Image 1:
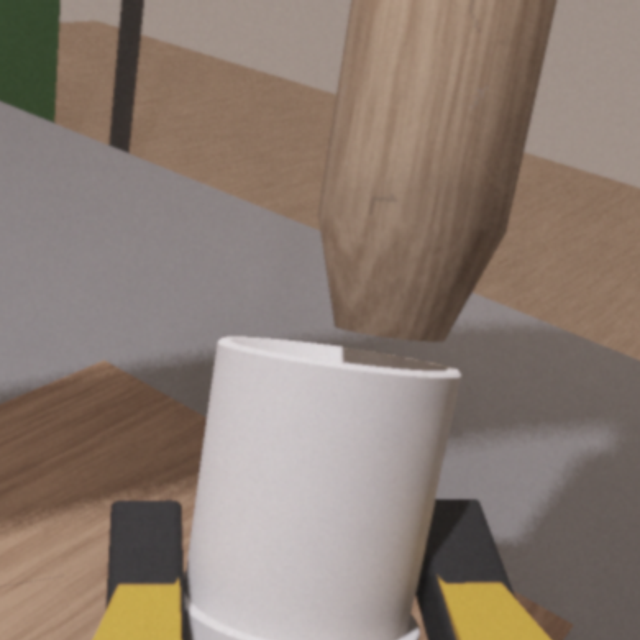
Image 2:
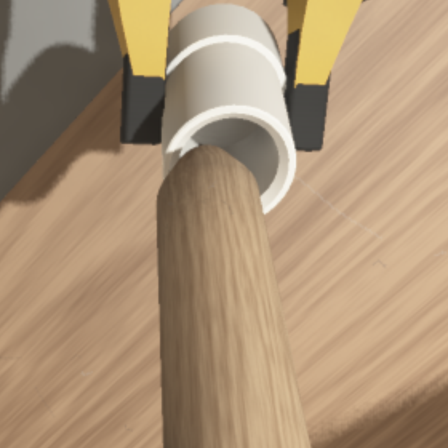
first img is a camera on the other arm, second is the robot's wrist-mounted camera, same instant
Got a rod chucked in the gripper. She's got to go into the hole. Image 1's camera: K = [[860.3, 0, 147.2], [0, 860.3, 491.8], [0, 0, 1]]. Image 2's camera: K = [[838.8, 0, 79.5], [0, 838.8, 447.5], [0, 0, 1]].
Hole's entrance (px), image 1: (337, 353)
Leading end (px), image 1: (388, 333)
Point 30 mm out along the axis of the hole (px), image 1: (383, 89)
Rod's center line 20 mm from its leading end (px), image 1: (421, 157)
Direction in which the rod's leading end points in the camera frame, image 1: [-0.11, 0.95, 0.29]
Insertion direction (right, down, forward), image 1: [-0.12, 0.96, 0.25]
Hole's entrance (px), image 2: (228, 170)
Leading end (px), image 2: (204, 173)
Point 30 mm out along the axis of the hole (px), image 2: (237, 248)
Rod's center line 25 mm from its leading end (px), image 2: (211, 234)
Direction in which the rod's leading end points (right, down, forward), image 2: [0.05, -0.71, 0.70]
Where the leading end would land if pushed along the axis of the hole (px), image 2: (203, 165)
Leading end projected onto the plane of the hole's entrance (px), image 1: (383, 359)

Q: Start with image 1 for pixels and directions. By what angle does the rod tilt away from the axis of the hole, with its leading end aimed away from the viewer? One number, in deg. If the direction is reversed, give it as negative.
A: 2

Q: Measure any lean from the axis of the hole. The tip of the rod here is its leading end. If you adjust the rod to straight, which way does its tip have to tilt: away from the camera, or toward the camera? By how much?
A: Toward the camera, 2 degrees

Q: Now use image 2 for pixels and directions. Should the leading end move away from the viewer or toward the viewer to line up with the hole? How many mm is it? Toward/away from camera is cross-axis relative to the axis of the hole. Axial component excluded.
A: 2 mm away

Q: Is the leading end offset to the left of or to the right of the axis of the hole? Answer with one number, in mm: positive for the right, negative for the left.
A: -5

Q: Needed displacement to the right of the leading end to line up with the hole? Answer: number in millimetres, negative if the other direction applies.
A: 5
